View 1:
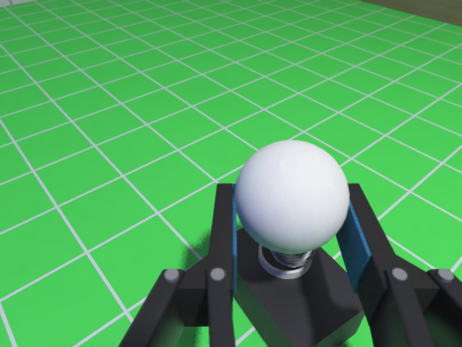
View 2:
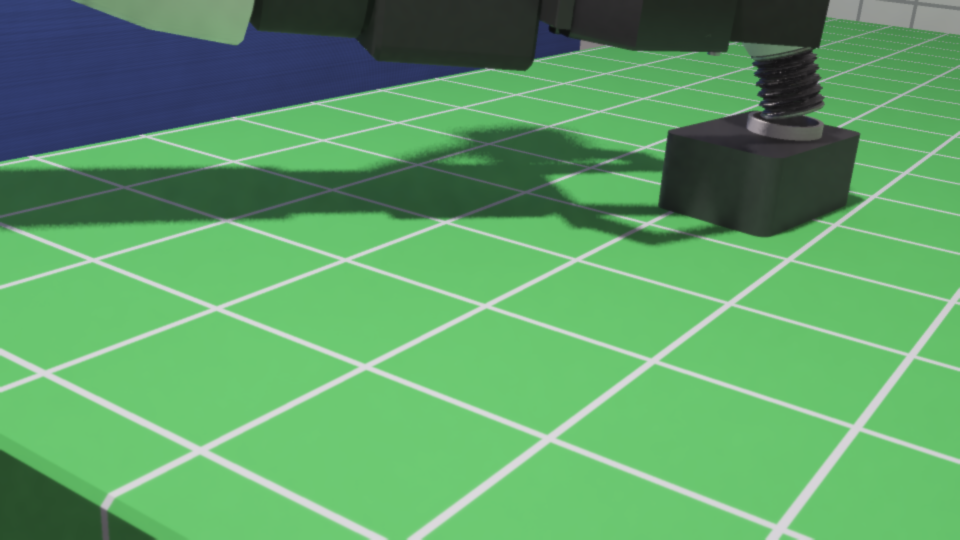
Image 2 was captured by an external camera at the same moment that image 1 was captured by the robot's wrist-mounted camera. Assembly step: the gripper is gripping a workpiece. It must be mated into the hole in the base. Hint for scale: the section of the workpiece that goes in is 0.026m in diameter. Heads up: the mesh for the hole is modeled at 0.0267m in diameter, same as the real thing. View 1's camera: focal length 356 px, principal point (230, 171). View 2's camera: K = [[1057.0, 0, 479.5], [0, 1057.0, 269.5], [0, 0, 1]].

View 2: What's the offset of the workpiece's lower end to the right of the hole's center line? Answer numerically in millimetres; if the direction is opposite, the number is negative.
2.3

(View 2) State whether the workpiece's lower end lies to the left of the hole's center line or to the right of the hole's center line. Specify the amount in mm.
2.3 mm right

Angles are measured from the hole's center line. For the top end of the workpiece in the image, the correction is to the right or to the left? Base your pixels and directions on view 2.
right

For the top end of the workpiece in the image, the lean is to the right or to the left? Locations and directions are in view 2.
left

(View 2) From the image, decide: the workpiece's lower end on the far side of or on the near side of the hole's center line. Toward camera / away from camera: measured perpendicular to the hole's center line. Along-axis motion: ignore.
Near side

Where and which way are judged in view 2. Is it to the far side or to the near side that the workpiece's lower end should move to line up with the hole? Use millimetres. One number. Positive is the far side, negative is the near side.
2.9

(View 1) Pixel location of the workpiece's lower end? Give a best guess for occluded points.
(292, 245)

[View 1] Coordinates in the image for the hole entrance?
(285, 250)

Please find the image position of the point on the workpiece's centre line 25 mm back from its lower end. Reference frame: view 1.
(291, 226)

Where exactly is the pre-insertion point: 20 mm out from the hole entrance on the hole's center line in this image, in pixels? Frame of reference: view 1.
(289, 226)

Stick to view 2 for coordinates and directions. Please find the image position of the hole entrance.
(785, 119)

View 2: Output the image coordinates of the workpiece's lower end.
(792, 111)

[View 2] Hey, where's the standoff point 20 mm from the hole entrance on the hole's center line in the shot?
(794, 70)

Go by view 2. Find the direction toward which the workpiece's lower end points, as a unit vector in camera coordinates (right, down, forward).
[0.24, 0.94, 0.26]

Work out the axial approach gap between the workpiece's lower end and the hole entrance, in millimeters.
3.8

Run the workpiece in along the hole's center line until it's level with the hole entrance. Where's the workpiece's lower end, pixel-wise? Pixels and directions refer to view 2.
(791, 121)

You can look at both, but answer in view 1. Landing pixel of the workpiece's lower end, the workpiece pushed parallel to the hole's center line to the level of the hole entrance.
(292, 249)
